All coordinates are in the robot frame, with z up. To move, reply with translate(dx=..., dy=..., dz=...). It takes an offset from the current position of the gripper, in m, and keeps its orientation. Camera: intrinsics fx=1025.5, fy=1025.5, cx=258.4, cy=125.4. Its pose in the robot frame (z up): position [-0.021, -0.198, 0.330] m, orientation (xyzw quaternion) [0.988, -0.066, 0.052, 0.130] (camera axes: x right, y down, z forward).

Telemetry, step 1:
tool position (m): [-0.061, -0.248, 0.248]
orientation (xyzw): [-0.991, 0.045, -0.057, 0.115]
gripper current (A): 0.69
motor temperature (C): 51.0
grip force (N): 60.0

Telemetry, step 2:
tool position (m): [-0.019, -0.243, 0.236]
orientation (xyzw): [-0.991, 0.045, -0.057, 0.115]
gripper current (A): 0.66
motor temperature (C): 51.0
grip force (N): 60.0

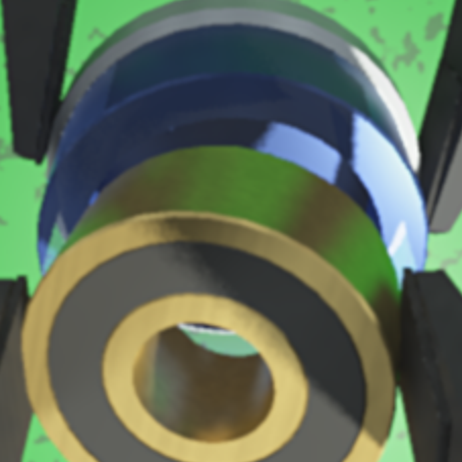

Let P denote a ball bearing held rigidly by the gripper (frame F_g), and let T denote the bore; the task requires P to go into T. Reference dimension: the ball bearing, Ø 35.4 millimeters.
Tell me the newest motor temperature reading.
51.0 C

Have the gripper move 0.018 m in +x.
translate(dx=0.018, dy=0.000, dz=0.000)

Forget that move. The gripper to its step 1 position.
translate(dx=-0.042, dy=-0.005, dz=0.012)
